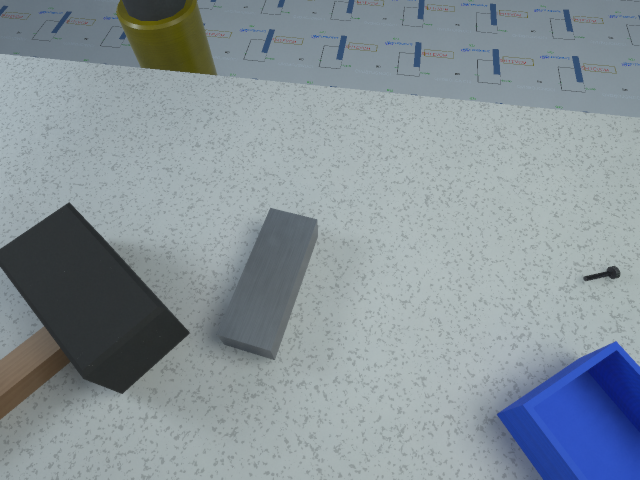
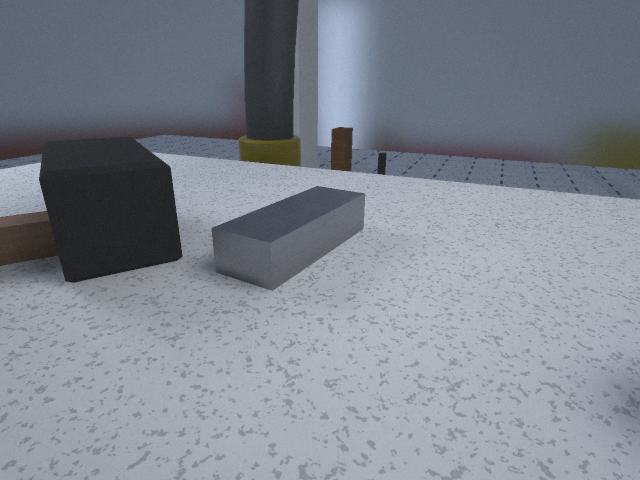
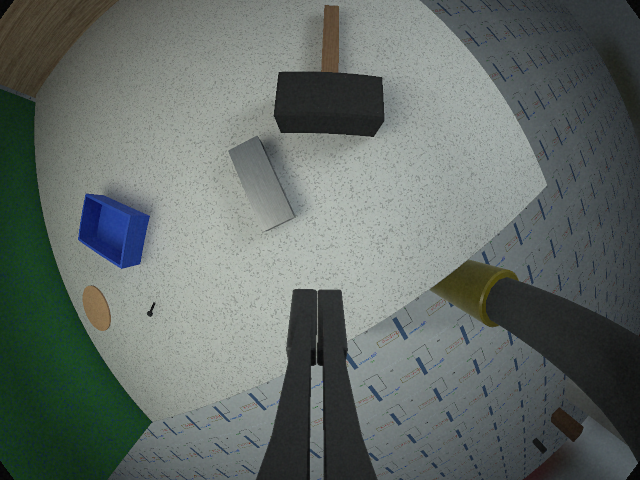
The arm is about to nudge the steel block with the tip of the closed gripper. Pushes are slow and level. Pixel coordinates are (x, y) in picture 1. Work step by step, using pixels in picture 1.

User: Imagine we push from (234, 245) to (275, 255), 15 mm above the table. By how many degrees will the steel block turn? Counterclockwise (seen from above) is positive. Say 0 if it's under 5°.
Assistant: Center of mass: (272, 280)
Looking along the push, its line passes 19 mm left of the center of mass.
Pushing on the left turns it clockwise.
Answer: -25
